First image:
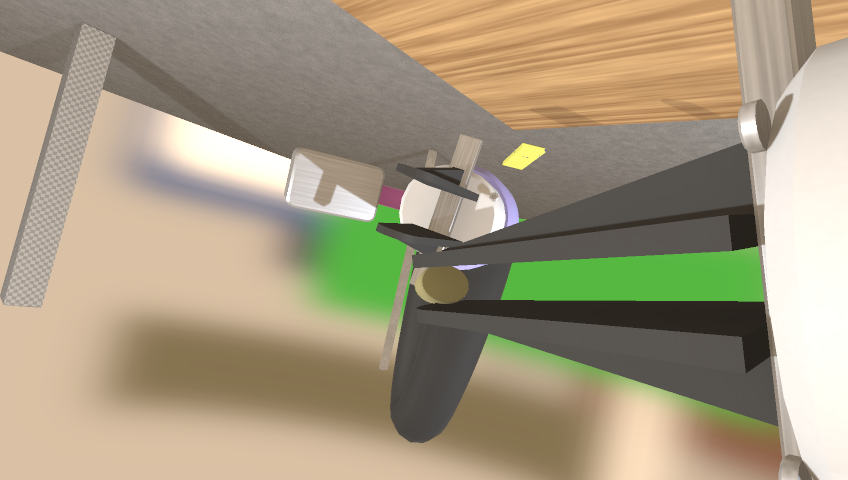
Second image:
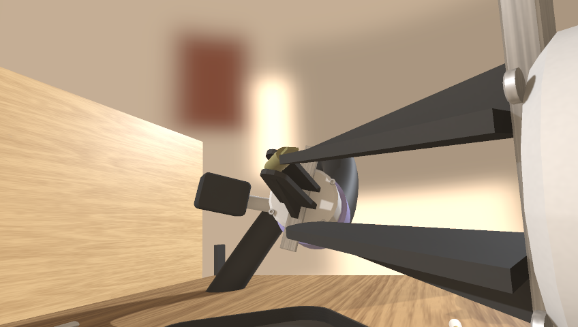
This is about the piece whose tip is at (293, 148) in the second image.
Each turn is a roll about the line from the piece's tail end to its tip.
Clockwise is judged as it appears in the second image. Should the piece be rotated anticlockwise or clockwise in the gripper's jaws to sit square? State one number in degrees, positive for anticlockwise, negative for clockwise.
-18

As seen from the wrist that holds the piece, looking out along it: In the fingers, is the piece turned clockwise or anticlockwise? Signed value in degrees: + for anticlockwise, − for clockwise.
-18

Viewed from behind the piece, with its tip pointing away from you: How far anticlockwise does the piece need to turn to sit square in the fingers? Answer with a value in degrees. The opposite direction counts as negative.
18

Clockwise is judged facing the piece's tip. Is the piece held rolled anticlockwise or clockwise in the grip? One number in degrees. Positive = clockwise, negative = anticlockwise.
-18
